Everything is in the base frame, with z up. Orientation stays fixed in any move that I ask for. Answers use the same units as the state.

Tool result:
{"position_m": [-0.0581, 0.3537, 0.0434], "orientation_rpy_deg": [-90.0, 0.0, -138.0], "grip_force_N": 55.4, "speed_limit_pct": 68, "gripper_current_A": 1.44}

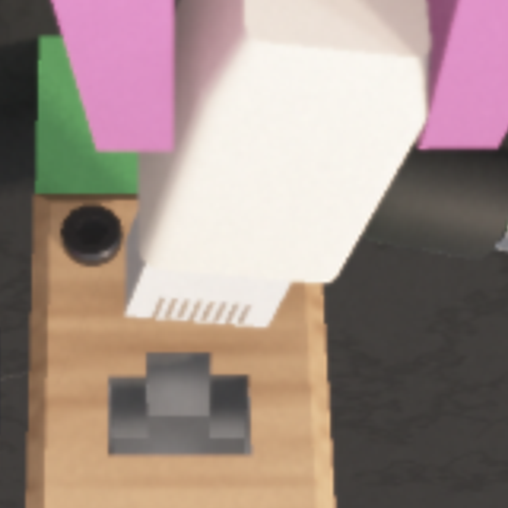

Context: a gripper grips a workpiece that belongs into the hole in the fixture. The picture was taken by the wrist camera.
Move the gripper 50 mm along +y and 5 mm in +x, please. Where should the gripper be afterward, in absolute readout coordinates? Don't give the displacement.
[-0.0531, 0.4037, 0.0434]
